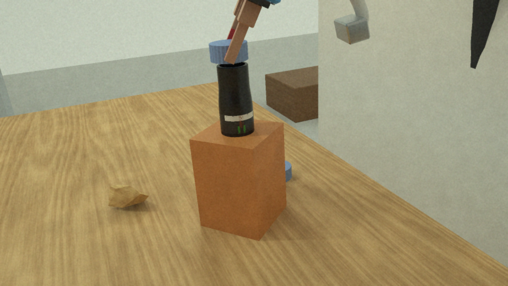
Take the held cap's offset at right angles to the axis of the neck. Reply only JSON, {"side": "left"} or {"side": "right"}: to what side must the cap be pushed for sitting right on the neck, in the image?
{"side": "right"}
